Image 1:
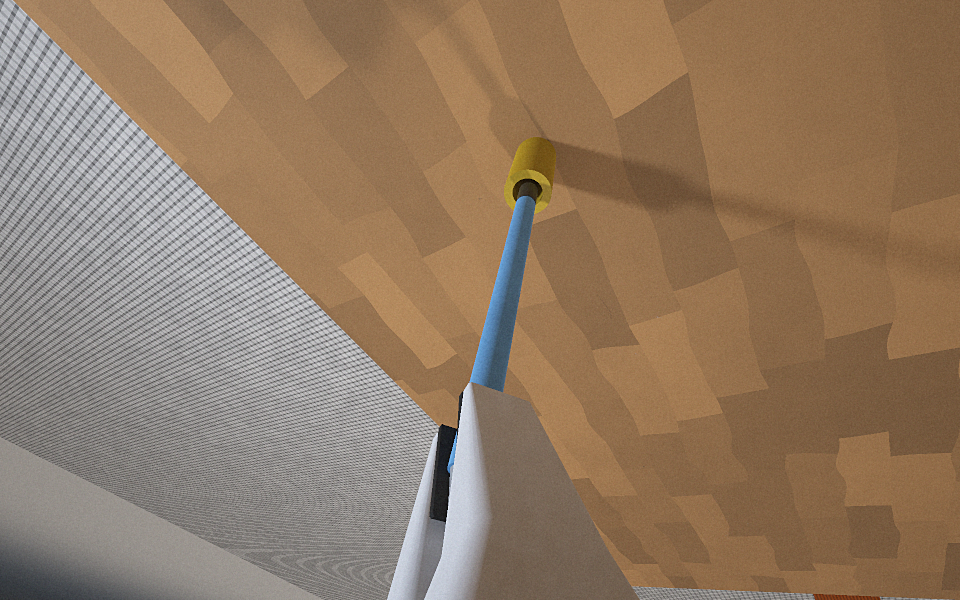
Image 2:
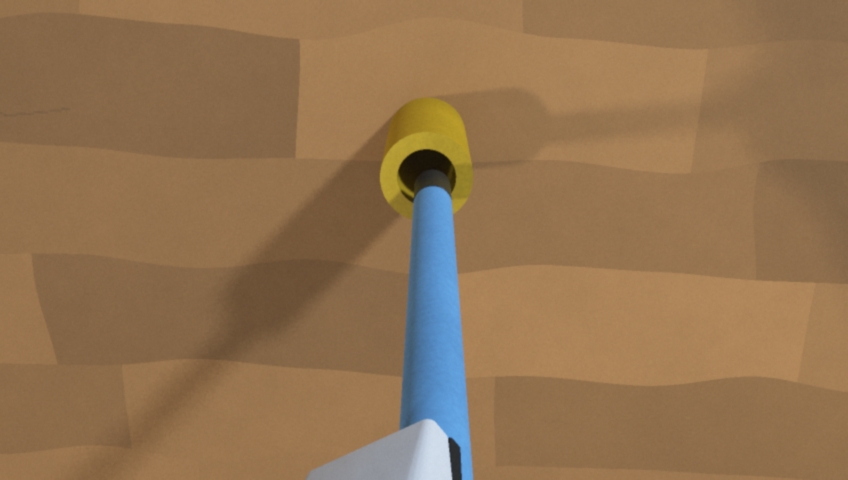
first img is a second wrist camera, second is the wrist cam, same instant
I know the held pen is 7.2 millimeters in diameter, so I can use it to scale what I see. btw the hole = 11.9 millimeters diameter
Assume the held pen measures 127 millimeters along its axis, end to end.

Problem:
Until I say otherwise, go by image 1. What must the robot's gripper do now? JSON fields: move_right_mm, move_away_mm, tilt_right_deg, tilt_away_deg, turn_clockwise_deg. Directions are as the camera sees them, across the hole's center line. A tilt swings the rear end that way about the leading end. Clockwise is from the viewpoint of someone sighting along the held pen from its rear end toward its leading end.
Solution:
{"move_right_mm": -0.2, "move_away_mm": 1.7, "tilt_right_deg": 0, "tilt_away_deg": 0, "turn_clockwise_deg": 0}
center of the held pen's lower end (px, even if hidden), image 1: (528, 190)
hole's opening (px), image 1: (527, 193)
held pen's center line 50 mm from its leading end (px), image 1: (513, 263)
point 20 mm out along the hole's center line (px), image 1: (521, 217)
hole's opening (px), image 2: (426, 177)
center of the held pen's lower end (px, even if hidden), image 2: (432, 185)
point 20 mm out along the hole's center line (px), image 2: (426, 207)
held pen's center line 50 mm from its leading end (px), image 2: (433, 282)
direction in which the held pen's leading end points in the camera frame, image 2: [0.01, -0.34, 0.94]
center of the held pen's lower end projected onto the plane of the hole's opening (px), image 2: (432, 184)
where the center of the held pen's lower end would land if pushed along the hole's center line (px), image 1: (529, 189)

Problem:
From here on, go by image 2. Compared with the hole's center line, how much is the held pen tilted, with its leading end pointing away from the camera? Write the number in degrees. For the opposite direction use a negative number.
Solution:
-0.3

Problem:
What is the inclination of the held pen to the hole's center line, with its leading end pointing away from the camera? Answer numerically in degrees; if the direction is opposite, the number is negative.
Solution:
-0.3
